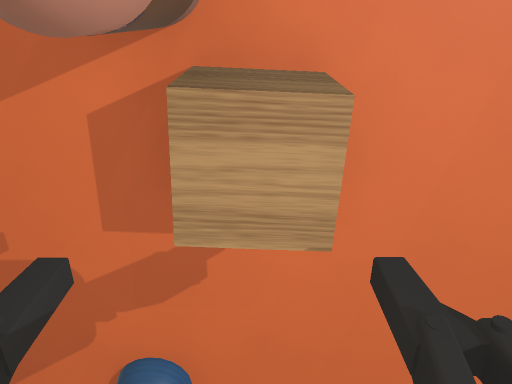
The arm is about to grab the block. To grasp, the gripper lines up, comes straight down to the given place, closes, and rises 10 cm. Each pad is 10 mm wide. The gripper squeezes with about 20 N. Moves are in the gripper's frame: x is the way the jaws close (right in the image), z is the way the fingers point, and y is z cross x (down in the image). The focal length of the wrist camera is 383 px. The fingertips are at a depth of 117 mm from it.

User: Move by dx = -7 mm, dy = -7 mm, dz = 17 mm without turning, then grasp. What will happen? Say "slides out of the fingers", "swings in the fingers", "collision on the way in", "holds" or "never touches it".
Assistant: never touches it

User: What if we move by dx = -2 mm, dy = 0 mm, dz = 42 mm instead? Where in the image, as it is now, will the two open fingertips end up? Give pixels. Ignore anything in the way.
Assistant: [111, 209] and [338, 209]

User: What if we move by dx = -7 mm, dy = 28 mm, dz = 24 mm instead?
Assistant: [93, 294] and [327, 294]
